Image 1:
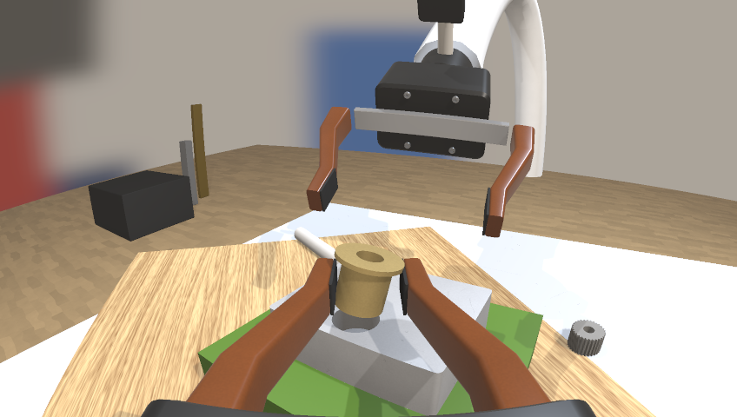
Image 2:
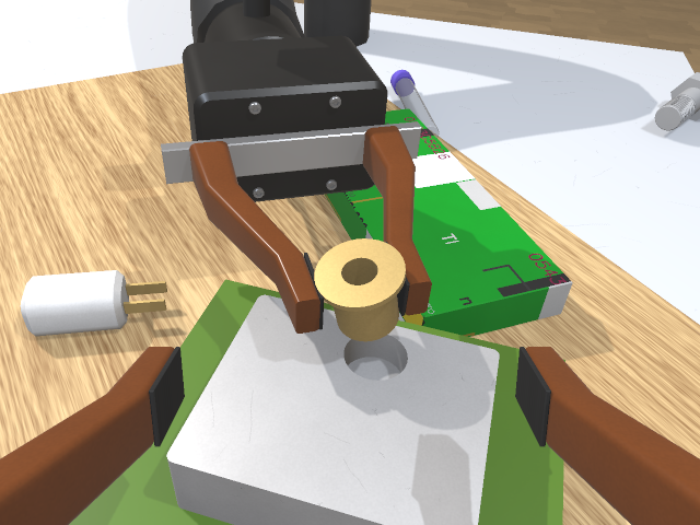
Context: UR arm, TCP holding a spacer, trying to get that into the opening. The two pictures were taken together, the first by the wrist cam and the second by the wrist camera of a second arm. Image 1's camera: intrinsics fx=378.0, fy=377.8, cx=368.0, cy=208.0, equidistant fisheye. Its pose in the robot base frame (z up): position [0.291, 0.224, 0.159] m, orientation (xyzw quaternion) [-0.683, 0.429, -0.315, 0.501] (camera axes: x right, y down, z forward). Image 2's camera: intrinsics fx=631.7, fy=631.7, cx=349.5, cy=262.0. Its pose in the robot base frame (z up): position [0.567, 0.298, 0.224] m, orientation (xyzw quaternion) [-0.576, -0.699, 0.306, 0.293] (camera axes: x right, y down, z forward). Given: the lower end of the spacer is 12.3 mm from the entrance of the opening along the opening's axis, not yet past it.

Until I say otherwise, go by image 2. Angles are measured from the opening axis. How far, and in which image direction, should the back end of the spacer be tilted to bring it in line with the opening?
10.1° to the right
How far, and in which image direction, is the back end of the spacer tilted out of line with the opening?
10.1° to the left
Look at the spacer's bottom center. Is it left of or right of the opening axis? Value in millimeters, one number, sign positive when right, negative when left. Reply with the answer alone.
-4
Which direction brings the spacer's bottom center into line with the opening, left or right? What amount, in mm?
right, 4 mm
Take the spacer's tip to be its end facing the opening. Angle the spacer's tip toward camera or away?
toward
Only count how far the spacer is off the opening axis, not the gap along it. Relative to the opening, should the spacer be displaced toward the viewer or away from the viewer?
Toward the viewer
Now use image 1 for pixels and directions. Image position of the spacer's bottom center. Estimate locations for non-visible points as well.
[358, 304]
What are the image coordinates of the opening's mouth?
[355, 318]
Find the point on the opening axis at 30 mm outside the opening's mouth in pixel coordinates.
[354, 260]
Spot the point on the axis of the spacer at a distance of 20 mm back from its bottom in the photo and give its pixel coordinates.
[368, 262]
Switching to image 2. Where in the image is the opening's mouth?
[375, 355]
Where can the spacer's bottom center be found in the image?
[367, 315]
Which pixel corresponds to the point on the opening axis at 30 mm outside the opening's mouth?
[383, 291]
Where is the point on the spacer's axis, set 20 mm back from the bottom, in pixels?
[360, 277]
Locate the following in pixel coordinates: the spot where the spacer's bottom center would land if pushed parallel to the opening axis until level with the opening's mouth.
[365, 340]
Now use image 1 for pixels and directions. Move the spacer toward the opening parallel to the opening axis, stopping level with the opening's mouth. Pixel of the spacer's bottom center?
[358, 327]
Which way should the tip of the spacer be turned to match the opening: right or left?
Right
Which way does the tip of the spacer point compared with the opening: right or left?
Left
